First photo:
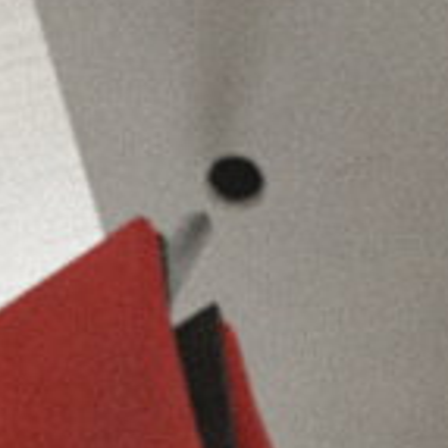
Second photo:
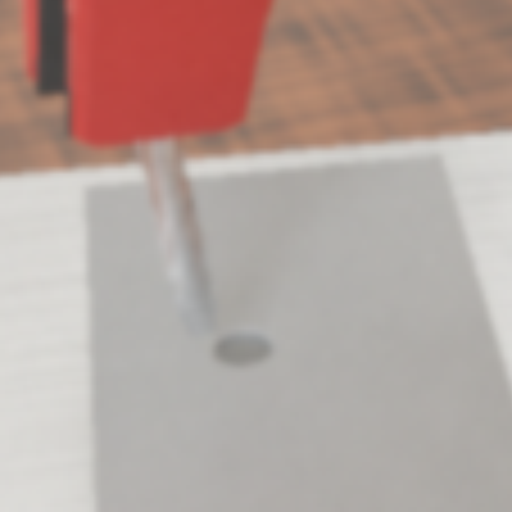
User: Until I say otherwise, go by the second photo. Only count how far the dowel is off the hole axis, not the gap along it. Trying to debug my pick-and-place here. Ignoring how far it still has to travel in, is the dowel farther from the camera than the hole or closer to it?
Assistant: Closer
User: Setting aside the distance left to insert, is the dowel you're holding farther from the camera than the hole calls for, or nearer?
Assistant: Nearer
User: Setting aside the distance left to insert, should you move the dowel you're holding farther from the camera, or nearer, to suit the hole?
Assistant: Farther
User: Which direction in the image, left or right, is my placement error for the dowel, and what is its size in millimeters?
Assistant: Left, 4.0 mm
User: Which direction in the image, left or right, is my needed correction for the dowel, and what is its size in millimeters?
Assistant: Right, 4.0 mm
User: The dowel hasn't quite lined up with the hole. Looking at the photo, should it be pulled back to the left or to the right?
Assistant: It should be pulled back to the right.
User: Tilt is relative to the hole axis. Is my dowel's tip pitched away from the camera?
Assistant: No.
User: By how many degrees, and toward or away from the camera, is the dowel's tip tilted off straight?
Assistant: 9.5 degrees, toward the camera.
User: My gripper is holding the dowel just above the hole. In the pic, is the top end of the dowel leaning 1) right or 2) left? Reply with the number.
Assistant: 2
